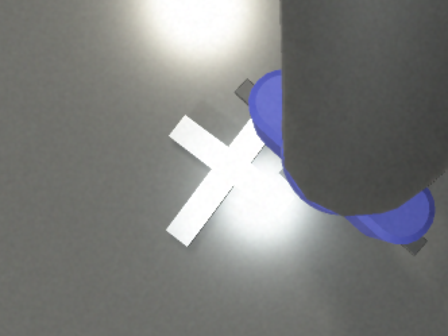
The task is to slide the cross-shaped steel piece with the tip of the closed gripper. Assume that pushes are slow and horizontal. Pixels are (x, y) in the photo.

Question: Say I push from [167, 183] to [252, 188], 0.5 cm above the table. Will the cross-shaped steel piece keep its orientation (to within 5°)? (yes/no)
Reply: no
